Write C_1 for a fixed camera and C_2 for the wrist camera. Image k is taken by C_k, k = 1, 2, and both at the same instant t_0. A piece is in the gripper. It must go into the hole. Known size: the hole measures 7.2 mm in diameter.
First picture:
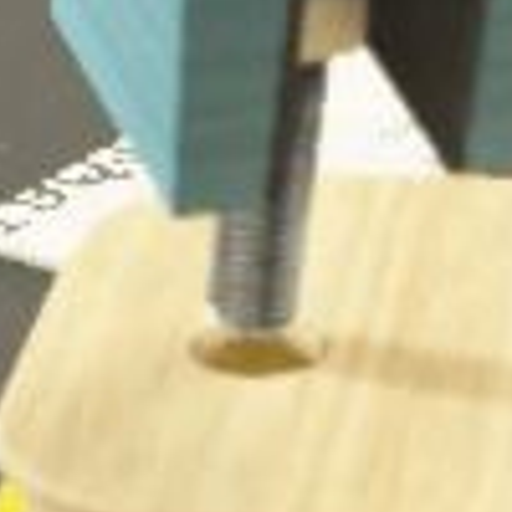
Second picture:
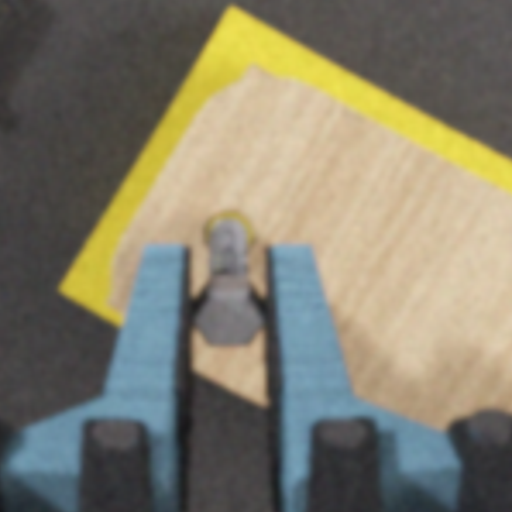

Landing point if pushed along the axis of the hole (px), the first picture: (252, 343)
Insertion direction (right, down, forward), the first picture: [0.03, 0.91, 0.41]
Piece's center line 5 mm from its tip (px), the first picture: (259, 244)
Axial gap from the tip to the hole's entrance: 2.3 mm
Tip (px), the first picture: (251, 308)
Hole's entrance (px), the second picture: (229, 234)
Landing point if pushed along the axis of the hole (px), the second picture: (228, 230)

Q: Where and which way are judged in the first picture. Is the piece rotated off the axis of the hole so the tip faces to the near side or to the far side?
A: Far side

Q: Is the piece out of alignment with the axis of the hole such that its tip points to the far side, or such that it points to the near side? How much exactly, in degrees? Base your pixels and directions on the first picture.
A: Far side, 14.3 deg
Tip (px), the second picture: (228, 233)

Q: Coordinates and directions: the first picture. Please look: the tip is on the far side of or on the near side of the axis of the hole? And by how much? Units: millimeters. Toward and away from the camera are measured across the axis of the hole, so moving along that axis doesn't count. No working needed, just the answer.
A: Far side, 0.7 mm

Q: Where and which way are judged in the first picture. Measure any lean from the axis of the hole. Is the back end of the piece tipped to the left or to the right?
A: right

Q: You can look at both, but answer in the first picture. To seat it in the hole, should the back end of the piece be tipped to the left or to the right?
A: left
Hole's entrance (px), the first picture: (259, 347)
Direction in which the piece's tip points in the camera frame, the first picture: [-0.09, 0.78, 0.62]
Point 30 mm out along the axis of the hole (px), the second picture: (225, 279)
